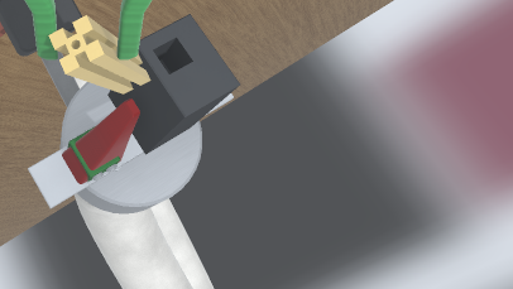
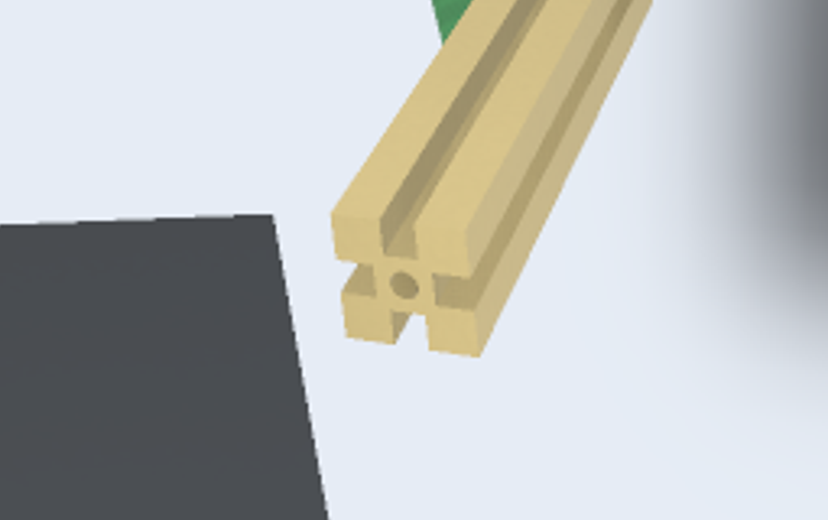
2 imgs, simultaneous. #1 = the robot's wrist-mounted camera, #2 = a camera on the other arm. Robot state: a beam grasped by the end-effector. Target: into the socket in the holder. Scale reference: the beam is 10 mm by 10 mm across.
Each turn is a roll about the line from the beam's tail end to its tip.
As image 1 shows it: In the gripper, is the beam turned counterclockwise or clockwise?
Counterclockwise

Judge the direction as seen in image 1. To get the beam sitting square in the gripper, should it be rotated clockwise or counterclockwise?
Clockwise
